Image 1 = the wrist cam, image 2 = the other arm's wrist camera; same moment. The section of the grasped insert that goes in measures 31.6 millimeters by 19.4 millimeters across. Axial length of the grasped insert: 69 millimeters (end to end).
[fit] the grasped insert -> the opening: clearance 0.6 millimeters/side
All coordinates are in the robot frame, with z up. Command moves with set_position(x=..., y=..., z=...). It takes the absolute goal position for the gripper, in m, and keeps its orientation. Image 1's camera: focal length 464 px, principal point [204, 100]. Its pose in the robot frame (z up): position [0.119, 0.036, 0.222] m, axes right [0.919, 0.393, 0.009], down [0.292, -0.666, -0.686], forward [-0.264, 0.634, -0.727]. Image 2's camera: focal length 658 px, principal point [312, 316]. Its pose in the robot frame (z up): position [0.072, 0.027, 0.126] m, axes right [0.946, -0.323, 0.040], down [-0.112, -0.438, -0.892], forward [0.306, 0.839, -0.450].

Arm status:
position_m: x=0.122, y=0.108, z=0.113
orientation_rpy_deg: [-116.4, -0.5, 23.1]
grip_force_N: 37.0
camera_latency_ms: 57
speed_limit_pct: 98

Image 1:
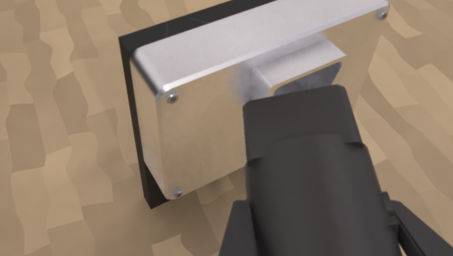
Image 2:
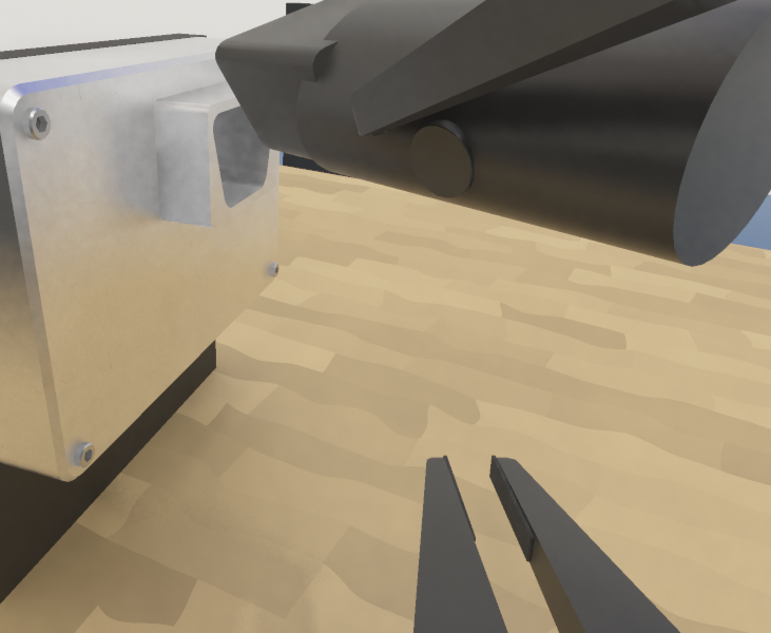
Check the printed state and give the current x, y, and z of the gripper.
x=0.122, y=0.108, z=0.113
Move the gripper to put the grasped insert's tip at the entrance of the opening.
set_position(x=0.121, y=0.138, z=0.093)
